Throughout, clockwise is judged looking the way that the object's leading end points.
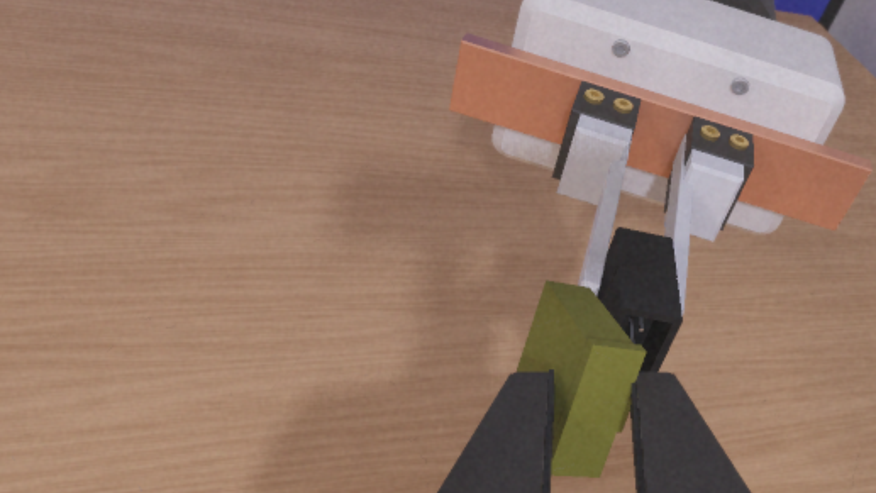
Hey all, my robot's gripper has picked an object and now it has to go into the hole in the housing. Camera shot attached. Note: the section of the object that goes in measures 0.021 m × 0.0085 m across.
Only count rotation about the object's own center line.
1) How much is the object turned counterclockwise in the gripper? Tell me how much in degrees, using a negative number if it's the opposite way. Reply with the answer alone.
-19.0
